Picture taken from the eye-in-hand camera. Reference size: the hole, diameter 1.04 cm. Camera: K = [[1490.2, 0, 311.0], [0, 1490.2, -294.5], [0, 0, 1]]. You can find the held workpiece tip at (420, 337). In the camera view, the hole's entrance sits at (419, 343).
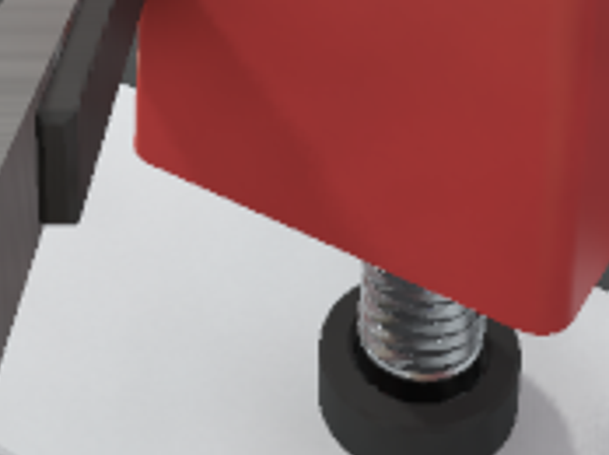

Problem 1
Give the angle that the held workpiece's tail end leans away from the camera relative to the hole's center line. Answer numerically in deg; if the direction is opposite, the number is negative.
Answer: 4
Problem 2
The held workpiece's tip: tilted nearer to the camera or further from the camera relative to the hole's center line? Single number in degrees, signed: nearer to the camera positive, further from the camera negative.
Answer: 4
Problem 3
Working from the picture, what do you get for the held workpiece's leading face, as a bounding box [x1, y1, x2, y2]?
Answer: [360, 292, 481, 384]
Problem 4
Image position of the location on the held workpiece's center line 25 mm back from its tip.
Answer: (438, 70)
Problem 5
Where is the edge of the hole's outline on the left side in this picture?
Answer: (354, 338)
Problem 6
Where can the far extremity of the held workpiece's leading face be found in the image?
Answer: (422, 292)
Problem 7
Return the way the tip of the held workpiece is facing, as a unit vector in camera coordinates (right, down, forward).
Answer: [-0.03, 0.93, 0.37]
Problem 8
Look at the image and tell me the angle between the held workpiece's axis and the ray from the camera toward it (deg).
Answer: 46 degrees
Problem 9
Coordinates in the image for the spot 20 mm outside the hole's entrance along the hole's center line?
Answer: (428, 145)
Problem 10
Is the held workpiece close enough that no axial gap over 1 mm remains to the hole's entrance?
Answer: Yes
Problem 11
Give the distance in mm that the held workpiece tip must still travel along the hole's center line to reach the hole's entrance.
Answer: 1 mm
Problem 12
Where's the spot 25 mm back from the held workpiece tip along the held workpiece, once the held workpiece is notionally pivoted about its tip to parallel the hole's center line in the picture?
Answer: (431, 83)
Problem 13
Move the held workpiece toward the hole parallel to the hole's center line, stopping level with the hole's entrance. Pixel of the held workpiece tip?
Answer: (419, 345)
